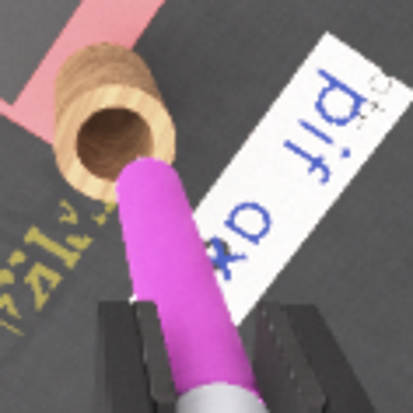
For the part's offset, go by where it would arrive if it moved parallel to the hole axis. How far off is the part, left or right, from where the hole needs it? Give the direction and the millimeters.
4 mm right
